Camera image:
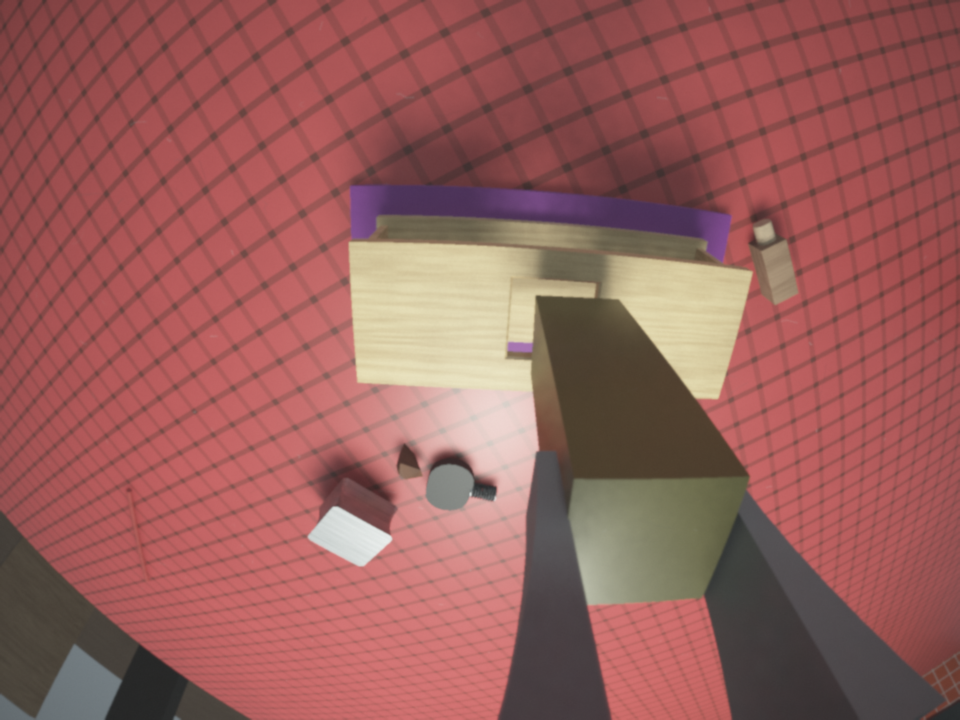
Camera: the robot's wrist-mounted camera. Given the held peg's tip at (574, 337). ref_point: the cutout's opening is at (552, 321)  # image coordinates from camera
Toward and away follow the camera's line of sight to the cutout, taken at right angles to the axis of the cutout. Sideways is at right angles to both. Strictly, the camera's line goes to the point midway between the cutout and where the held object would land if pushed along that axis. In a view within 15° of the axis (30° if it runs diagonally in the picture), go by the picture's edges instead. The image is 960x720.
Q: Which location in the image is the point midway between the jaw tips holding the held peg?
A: (622, 483)
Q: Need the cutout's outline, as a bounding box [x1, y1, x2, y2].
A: [506, 278, 599, 361]
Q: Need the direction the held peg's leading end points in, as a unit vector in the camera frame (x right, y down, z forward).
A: [0.05, -0.38, 0.92]
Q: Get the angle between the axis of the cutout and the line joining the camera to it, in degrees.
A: 24.2
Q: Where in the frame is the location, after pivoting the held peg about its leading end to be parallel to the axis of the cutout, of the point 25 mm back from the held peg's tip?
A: (587, 373)
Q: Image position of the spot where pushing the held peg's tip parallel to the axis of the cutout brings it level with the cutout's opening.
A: (569, 322)
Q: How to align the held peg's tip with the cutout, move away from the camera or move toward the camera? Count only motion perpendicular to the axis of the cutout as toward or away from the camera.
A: Toward
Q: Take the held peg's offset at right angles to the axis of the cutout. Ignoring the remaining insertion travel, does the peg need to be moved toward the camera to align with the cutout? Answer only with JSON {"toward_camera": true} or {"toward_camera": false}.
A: {"toward_camera": true}
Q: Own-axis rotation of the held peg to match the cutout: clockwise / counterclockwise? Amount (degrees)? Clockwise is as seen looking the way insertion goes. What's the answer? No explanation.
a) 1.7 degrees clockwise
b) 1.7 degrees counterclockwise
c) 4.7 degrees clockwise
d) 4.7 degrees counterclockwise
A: a
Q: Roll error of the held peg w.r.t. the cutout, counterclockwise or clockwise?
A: Counterclockwise
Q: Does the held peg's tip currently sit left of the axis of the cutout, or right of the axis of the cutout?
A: Right
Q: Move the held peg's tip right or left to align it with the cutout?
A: Left
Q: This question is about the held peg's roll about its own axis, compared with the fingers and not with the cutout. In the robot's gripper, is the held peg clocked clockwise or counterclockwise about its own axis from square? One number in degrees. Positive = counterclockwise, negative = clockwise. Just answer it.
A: 1.5
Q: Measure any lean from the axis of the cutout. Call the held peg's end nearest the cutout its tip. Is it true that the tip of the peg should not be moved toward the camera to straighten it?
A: No
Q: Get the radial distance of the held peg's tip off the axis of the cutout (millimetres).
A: 6.0
